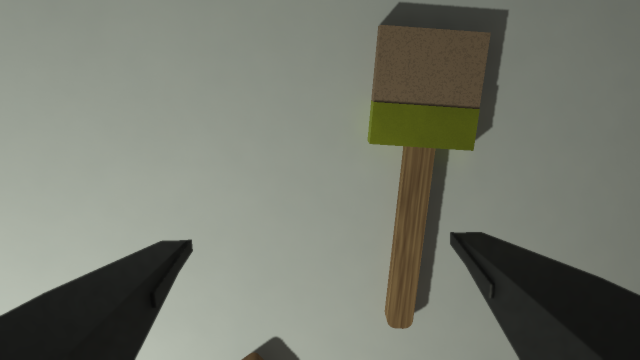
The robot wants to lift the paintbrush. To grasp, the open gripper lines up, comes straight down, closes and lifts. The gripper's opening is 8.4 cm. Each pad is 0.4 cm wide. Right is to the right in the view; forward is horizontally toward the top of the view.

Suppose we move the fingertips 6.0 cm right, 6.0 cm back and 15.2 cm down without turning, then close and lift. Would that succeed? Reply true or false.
true

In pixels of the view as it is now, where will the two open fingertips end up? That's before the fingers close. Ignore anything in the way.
[345, 242] and [470, 238]

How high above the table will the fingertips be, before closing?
0.6 cm

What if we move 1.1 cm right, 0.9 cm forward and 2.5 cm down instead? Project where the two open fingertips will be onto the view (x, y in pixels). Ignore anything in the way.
[236, 197] and [460, 191]

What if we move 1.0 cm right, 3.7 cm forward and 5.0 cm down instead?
[242, 115] and [447, 109]

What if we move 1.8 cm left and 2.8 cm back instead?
[145, 321] and [391, 314]

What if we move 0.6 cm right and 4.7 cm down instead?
[234, 202] and [432, 197]

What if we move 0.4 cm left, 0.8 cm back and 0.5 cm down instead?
[185, 260] and [431, 253]

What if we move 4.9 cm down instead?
[222, 201] and [417, 195]

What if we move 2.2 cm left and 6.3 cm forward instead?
[103, 44] and [389, 36]

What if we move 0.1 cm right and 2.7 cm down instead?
[213, 217] and [433, 211]
